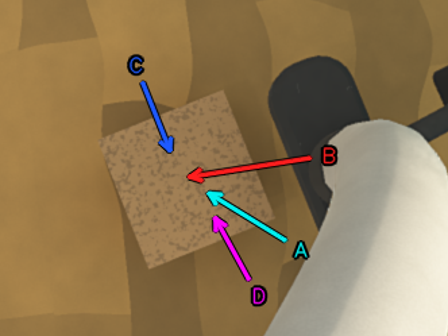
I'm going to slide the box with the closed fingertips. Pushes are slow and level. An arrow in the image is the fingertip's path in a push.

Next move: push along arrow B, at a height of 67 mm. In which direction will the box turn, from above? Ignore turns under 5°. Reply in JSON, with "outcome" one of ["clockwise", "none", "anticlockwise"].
{"outcome": "none"}
